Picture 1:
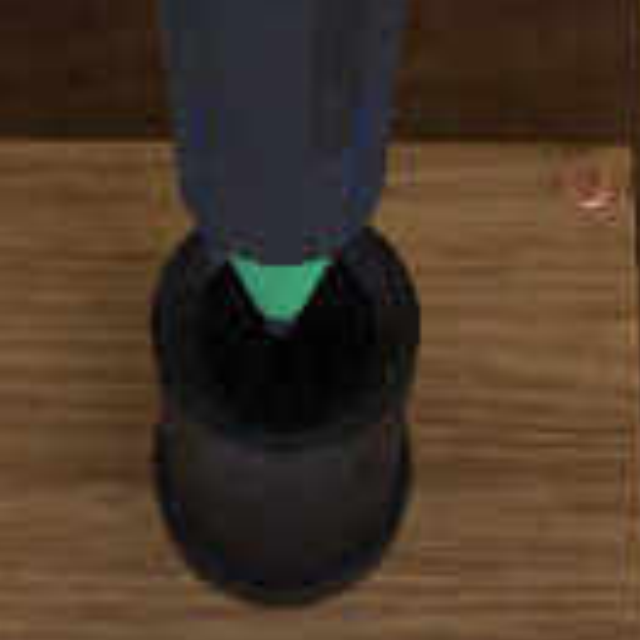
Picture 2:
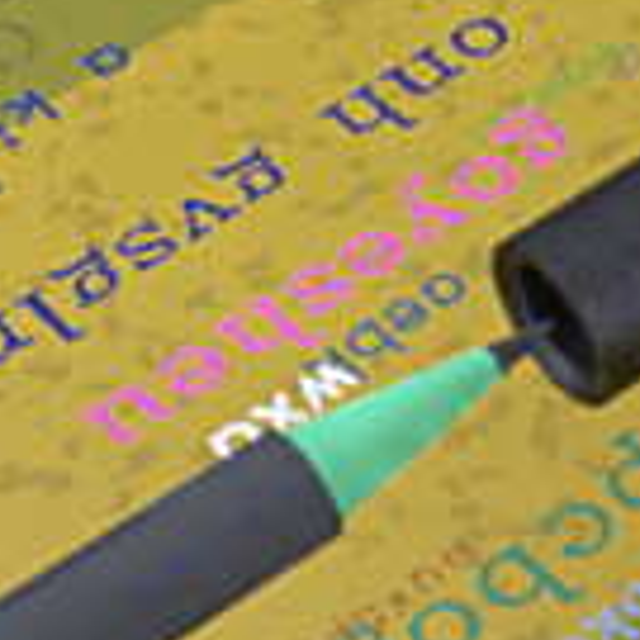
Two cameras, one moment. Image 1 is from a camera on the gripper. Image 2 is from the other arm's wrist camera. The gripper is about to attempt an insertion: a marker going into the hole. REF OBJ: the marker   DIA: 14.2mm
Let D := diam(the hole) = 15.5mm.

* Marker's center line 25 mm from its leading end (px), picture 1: (280, 215)
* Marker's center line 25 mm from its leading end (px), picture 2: (372, 439)
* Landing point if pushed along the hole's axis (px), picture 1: (279, 327)
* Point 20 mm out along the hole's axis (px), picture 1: (286, 235)
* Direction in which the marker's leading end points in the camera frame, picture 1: [0.02, 0.31, 0.95]
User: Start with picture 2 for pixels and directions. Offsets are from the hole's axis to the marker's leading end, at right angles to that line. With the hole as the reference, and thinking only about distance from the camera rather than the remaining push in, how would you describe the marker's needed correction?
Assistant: Further from the camera
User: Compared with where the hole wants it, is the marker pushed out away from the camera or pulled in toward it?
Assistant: Pulled in
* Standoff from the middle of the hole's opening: 0.2 mm
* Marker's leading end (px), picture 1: (279, 327)
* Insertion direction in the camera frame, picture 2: [0.77, -0.53, 0.36]
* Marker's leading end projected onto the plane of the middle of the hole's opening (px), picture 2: (550, 325)
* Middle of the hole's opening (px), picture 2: (548, 326)
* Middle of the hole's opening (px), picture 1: (285, 322)
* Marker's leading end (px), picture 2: (549, 326)
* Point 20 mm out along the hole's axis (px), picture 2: (408, 416)
